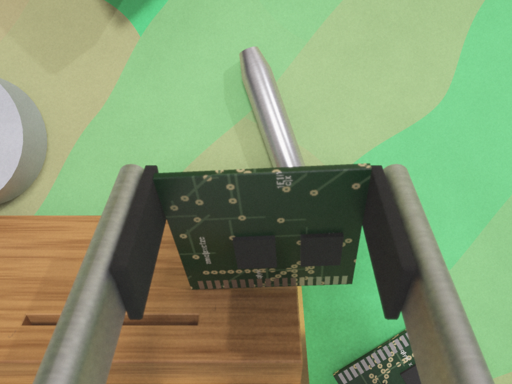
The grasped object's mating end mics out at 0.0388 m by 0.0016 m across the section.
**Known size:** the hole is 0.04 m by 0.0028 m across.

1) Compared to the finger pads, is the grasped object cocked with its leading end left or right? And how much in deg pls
3.5 degrees right

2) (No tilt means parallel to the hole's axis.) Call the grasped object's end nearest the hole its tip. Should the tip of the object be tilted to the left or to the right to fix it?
The tip should be tilted to the left.

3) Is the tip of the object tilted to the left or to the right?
The tip is tilted to the right.

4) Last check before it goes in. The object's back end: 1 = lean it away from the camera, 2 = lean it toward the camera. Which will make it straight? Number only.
1

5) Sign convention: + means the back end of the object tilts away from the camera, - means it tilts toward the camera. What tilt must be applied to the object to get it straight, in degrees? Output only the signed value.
+5.7
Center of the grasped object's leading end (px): (271, 284)
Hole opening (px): (110, 319)
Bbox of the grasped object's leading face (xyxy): [191, 278, 351, 290]
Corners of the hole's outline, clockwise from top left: (26, 314), (198, 314), (197, 324), (21, 324)
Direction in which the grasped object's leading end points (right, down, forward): [0.06, 0.67, 0.74]
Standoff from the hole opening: 1 mm
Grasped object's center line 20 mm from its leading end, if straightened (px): (272, 225)
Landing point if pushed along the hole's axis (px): (271, 288)
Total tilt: 7.7 degrees
